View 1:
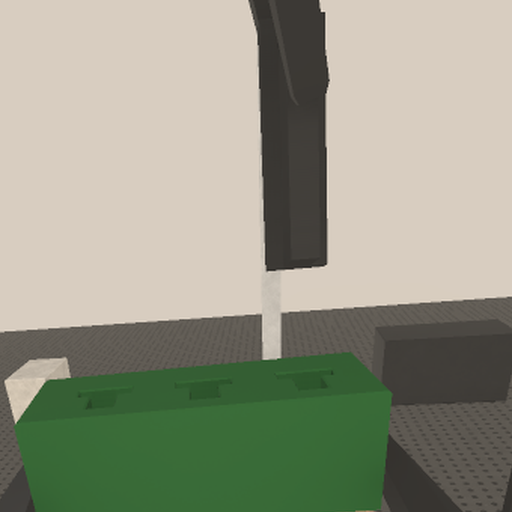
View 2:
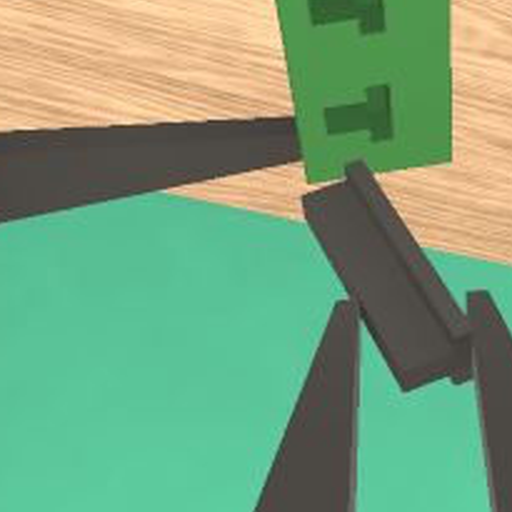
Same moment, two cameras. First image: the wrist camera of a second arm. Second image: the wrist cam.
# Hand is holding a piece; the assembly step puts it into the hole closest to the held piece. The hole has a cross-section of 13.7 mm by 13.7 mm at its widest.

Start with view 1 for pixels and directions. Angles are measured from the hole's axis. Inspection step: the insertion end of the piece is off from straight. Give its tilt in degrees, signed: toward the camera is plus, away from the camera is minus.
15.8°
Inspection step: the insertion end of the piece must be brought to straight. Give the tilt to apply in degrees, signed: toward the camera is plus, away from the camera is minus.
-15.8°
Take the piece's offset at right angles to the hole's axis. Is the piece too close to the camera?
Yes.
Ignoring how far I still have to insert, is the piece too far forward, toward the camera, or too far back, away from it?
It's too far forward.
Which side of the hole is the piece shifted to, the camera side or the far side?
The camera side, 8.0 mm.
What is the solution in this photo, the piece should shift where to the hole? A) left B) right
B
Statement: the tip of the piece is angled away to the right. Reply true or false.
true
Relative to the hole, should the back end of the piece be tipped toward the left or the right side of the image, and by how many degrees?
Toward the right side, 2.0 degrees
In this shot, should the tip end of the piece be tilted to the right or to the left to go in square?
It should be tilted to the left.
